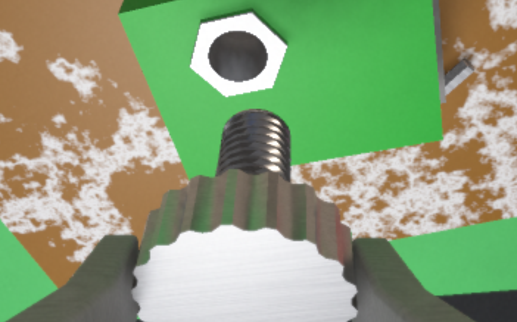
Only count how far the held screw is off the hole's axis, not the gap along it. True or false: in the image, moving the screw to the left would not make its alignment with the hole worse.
True
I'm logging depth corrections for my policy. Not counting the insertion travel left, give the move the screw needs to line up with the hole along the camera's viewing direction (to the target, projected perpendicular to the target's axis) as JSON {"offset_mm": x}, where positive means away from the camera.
{"offset_mm": 1.5}
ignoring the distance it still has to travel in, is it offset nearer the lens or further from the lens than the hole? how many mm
nearer the lens, 1.5 mm
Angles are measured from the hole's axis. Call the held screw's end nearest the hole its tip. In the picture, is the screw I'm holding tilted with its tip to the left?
No
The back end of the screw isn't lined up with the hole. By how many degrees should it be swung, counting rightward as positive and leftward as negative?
+2°
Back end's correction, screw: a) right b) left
a
